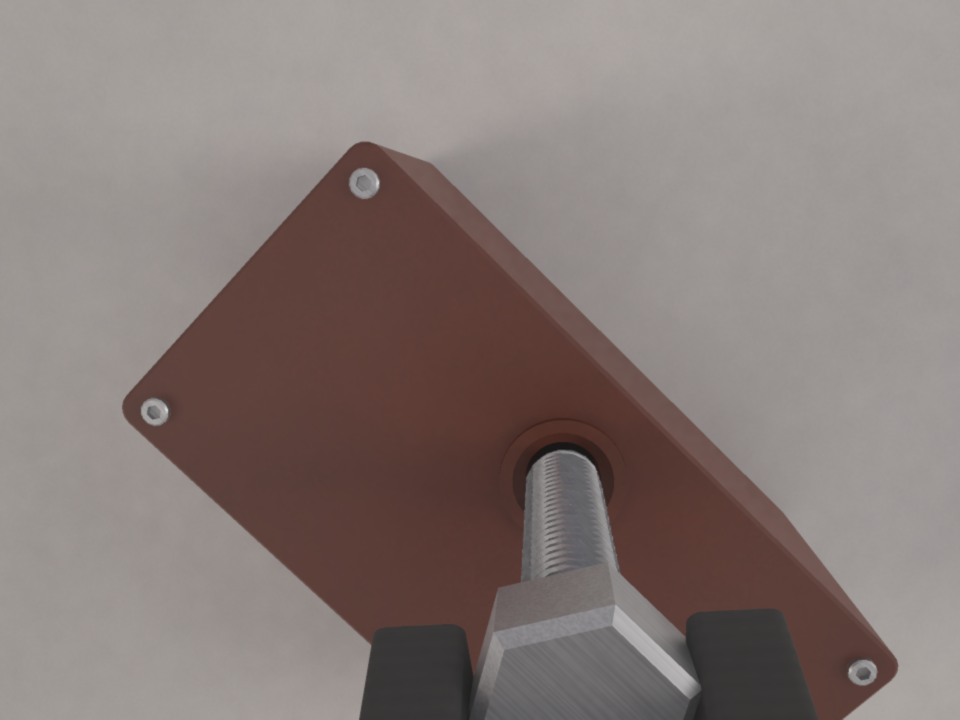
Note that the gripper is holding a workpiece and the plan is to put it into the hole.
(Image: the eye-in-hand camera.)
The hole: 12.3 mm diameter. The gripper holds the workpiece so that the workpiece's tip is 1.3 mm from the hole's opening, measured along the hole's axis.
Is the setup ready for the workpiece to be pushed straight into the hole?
Yes. It's lined up and straight, so slide it straight in.
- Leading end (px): (563, 484)
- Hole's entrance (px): (563, 482)
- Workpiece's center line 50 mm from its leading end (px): (575, 643)
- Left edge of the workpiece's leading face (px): (527, 487)
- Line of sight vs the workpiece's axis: 19 deg
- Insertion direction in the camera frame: [0.06, -0.19, 0.98]
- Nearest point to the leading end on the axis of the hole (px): (563, 484)
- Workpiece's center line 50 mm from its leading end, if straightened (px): (575, 644)
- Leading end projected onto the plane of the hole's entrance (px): (563, 482)
